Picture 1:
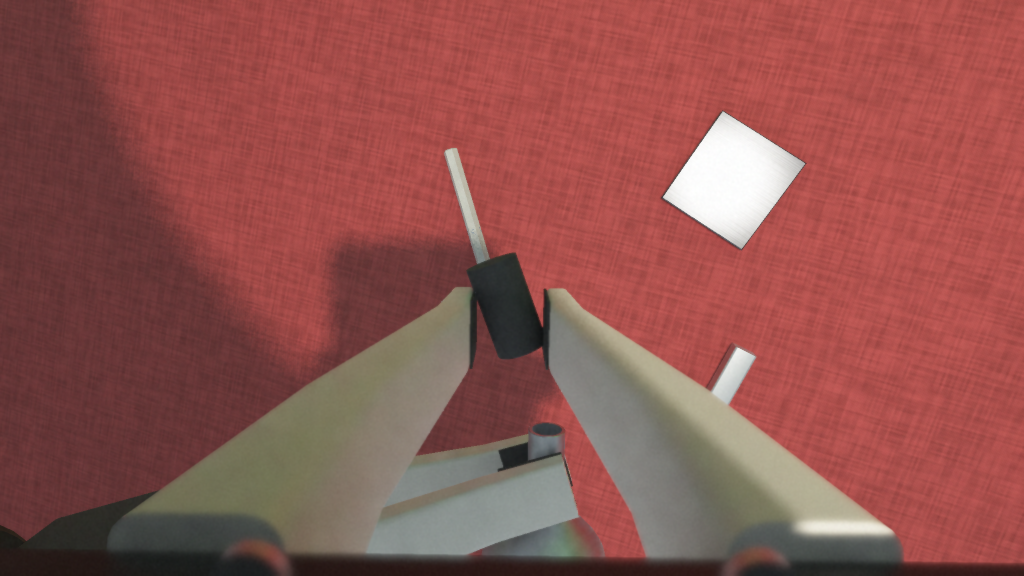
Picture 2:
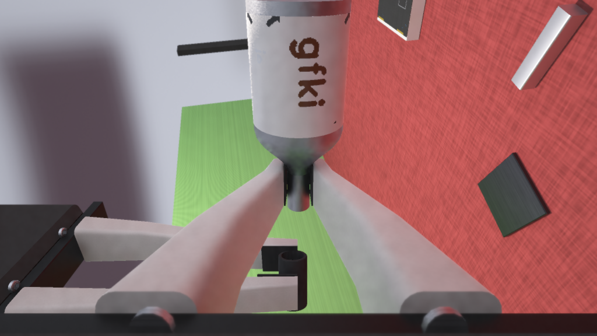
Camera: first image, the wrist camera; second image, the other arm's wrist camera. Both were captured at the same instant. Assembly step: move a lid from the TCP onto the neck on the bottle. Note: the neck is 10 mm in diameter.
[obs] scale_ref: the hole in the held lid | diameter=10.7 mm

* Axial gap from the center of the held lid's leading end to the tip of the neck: 23.3 mm
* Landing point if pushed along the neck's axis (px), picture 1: (521, 432)
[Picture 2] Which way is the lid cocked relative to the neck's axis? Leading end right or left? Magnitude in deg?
0°
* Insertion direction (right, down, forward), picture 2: [0.00, -0.87, -0.49]
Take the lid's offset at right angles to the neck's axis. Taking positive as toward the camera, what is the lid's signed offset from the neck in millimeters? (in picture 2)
+7.1 mm
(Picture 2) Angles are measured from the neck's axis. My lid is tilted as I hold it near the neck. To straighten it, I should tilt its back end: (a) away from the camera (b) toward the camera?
a
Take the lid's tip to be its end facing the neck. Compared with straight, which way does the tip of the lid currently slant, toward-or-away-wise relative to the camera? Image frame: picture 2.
Away from the camera
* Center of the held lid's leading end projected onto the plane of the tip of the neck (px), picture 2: (292, 214)
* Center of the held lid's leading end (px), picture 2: (292, 255)
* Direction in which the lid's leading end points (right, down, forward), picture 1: [0.33, 0.93, 0.17]
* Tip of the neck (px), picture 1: (546, 429)
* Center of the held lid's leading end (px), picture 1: (522, 348)
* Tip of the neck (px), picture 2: (298, 205)
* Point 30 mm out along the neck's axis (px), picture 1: (550, 322)
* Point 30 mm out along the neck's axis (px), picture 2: (298, 255)
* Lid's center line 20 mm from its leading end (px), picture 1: (496, 277)
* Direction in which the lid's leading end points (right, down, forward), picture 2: [-0.01, -0.99, -0.15]
